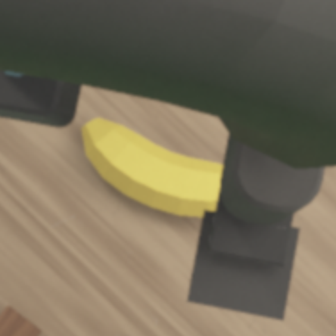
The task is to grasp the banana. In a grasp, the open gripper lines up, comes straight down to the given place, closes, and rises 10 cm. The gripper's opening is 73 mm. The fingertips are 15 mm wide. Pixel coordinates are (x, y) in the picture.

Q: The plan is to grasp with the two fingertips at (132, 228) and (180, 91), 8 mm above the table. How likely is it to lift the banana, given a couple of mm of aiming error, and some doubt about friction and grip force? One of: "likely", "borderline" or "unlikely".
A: likely
